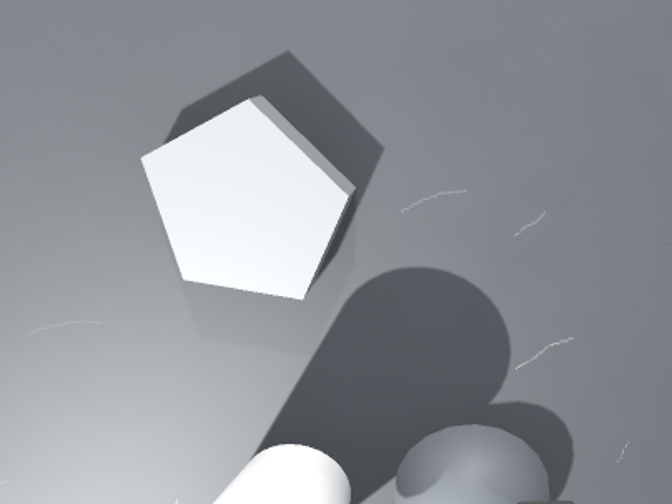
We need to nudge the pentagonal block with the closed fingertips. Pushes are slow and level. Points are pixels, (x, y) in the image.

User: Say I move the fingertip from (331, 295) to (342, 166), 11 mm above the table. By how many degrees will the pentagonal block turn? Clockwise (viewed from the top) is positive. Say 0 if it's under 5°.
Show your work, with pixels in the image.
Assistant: In the image, it goes mostly up.
The center of mass is at (252, 205).
The push's line passes right of the center of mass.
Pushing up, right of the center of mass, turns it counterclockwise.
Answer: -15
